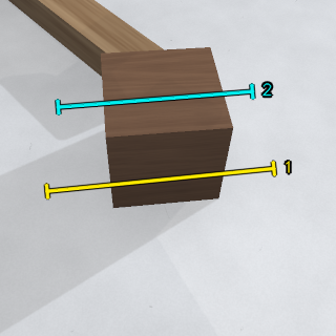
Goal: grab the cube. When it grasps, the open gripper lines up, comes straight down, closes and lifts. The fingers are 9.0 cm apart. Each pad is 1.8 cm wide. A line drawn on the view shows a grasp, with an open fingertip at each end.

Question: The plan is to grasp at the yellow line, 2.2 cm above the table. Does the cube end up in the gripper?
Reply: Yes.
